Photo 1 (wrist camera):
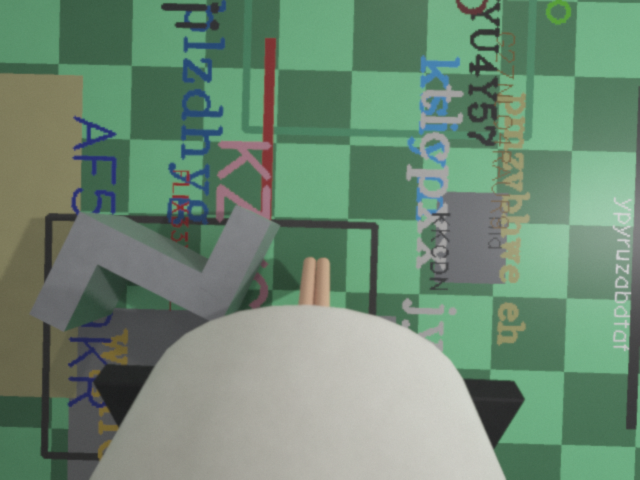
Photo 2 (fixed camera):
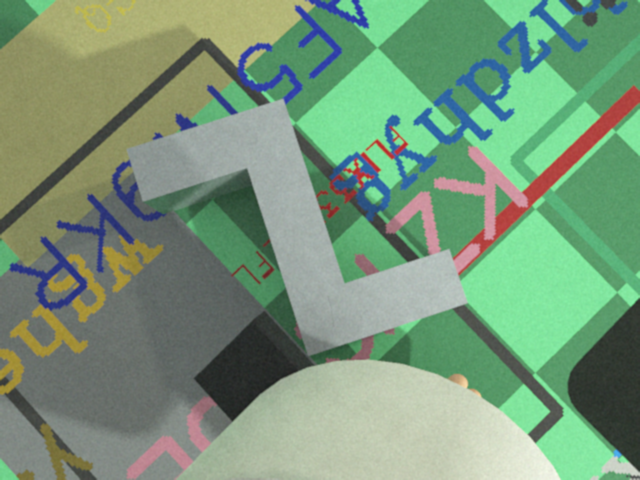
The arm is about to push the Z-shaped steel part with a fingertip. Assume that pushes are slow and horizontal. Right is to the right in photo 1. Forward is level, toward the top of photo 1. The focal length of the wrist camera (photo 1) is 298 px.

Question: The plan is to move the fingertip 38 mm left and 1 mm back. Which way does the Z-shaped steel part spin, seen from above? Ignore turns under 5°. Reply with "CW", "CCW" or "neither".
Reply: neither

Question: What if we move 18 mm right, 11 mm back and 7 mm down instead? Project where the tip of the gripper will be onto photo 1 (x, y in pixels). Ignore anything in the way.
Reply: [355, 295]
